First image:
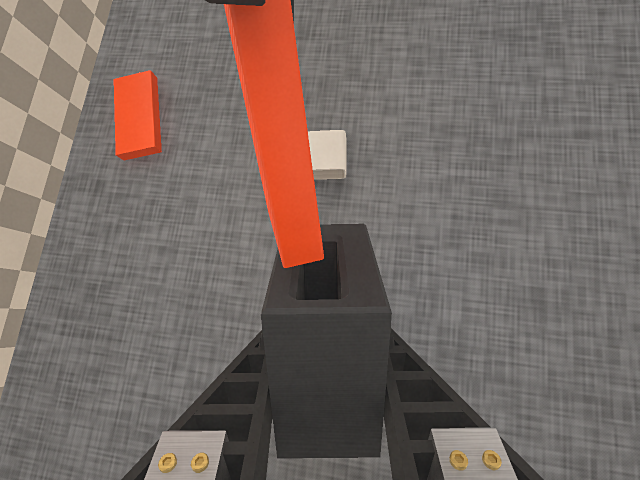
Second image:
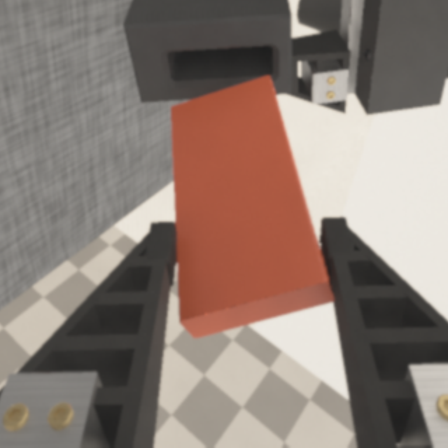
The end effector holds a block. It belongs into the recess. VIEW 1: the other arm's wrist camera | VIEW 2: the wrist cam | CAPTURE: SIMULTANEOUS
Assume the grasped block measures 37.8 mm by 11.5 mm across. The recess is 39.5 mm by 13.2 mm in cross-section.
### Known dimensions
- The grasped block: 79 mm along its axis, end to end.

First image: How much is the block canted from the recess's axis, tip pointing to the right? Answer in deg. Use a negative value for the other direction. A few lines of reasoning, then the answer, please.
Tip at [292, 231]
50 mm back along its center line: [260, 54]
If it were straight, that would be at [281, 52]
The difference has a component of 19.8 px to the left
At about 4.04 px/mm, that's 19.8 / 4.04 = 4.9 mm
Its back end leans asin(4.9 / 50) = 6° that way, so its tip points to the right
Final answer: 6

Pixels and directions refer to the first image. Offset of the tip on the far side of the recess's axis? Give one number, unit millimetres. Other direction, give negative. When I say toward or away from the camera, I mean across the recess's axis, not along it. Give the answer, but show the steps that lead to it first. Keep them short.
The first image: tip at [292, 231], recess at [319, 261]
The second image: tip at [224, 102], recess at [220, 66]
Let g be the gap along the axis, d the offset away from the first image's camera, and s the offset to the right in the first image
s ≈ -8.2 mm
In the first image it looks 9.7 mm out along the axis: 0.88 g + 0.48 d + 0.02 s = 9.7
In the second image it looks 1.6 mm across the axis (right is positive): -0.99 d - 0.17 s = 1.6
Solving: g = 11.3 mm, d = -0.2 mm
Final answer: -0.2

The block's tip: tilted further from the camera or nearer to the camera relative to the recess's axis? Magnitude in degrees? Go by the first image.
6 deg further

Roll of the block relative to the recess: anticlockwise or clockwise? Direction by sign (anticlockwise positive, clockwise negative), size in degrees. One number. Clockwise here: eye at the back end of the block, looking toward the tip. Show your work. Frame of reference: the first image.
Across its tip, its midline runs from [274, 235] to [310, 227]
Matched to the recess, that would run from [274, 233] to [310, 229]
So it's rolled about 14° anticlockwise
Final answer: 14

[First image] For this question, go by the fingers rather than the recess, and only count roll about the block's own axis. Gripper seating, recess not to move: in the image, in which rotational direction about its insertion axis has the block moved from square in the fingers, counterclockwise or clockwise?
Counterclockwise

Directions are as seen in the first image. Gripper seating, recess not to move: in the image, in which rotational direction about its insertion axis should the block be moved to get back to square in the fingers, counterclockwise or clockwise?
Clockwise
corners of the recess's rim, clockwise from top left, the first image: [302, 237], [337, 236], [342, 295], [295, 295]
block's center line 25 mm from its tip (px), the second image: [232, 151]
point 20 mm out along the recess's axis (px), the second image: [219, 97]
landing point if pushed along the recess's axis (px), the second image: [224, 84]
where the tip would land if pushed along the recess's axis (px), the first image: [294, 263]
